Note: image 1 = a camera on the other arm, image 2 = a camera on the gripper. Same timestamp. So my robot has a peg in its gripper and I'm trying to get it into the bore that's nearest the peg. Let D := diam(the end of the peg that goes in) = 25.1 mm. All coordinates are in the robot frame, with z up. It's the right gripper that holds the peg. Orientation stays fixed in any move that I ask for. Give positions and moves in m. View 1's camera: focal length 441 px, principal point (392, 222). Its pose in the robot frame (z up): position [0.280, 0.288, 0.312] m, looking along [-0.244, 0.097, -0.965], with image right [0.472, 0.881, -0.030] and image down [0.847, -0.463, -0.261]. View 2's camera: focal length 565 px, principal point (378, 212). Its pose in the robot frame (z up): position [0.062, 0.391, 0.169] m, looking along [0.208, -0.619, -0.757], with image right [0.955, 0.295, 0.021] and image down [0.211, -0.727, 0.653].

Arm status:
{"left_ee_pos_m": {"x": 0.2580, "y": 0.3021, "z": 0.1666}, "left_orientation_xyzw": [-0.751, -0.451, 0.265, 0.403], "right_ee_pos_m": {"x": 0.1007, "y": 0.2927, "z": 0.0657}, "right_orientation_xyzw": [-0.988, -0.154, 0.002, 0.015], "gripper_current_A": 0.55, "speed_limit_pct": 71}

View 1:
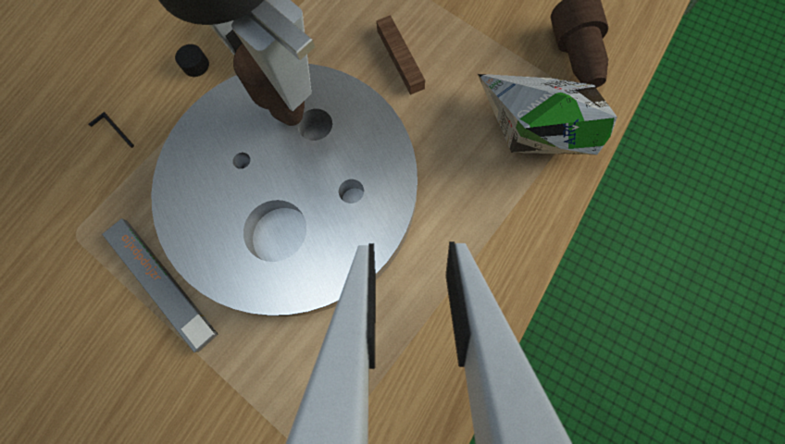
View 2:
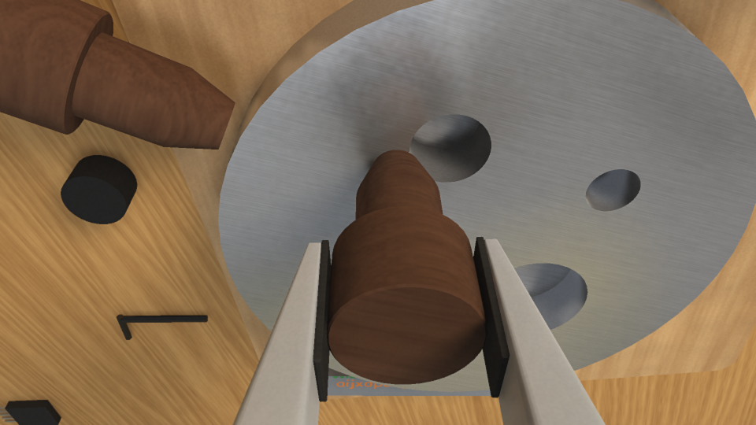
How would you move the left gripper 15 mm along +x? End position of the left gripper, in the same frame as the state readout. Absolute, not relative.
{"x": 0.2730, "y": 0.3021, "z": 0.1666}

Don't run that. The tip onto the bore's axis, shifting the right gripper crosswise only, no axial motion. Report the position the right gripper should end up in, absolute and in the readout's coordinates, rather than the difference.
{"x": 0.1146, "y": 0.3046, "z": 0.0657}
